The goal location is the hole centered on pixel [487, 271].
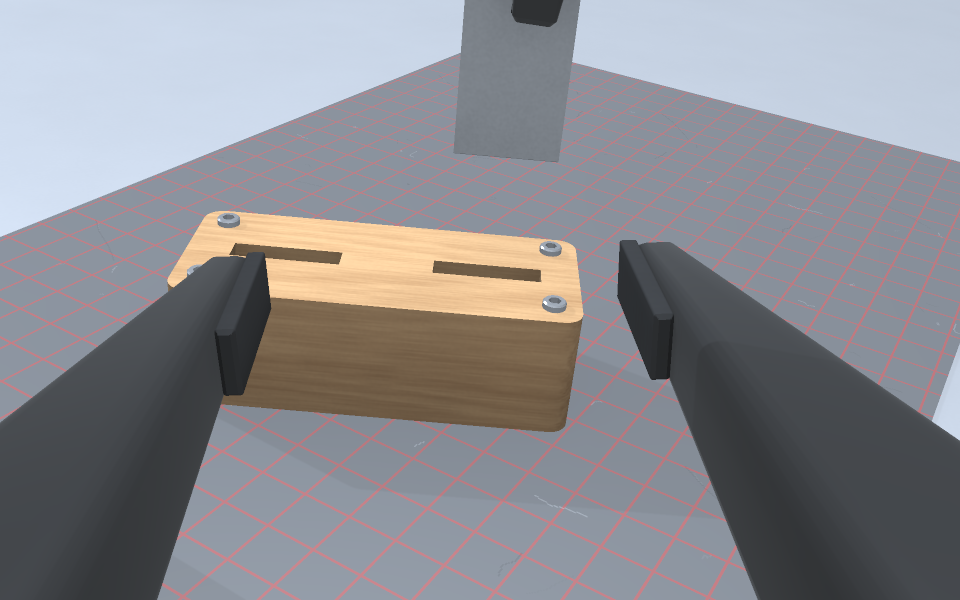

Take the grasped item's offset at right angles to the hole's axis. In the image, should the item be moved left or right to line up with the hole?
Left
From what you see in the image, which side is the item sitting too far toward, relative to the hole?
The right
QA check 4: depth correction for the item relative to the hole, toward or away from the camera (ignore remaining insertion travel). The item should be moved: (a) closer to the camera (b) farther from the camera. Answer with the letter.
a
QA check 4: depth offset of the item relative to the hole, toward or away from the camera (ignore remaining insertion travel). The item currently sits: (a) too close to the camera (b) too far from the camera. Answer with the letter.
b
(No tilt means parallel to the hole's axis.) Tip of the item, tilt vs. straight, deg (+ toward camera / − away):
-2°
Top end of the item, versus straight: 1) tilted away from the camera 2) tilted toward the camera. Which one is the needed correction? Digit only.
1
